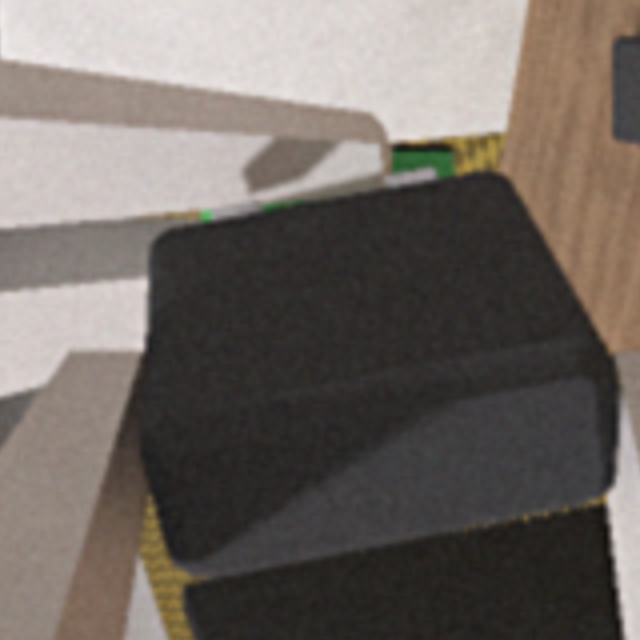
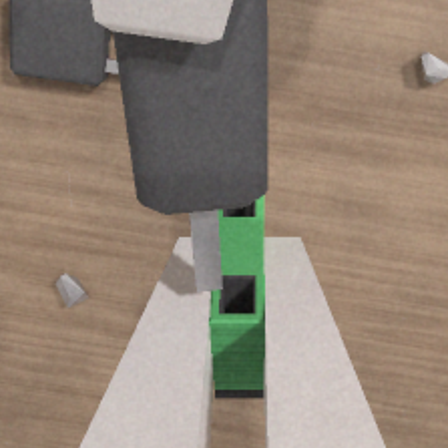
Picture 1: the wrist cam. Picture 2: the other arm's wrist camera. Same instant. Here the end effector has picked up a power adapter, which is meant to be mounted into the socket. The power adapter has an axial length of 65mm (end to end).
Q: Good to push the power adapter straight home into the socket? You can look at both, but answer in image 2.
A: Not yet. Tilt the power adapter's tail end 8° nearer to the camera, pivoting on its tip. Roll it 8° clockwise, as seen from its tail end. Move the power adapter 6.2 mm to the right. Then guide it straight in.
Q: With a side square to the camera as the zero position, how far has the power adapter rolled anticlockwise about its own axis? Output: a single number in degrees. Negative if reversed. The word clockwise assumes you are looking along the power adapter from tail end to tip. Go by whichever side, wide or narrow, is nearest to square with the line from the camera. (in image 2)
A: 2
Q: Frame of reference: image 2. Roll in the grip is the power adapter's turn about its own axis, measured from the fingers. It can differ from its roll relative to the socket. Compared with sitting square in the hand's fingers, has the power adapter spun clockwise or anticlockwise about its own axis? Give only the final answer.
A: Anticlockwise
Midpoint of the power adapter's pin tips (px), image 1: (325,201)
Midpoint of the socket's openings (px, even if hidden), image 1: (330,238)
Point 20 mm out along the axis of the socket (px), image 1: (321,308)
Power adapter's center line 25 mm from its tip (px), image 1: (345,283)
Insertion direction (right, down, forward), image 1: [0.01, -0.49, 0.87]
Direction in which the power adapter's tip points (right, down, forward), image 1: [-0.14, -0.47, 0.87]
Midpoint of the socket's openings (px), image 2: (238,245)
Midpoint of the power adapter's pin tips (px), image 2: (202,238)
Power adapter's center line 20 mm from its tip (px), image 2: (194,134)
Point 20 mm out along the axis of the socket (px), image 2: (236,154)
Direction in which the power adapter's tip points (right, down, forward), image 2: [0.02, 0.79, 0.62]
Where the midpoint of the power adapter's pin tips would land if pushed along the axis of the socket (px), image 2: (203,246)
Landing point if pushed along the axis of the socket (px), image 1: (326,194)
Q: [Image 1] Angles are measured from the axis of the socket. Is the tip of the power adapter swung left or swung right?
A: It's swung left.
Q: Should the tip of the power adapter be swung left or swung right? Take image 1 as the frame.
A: It should be swung right.
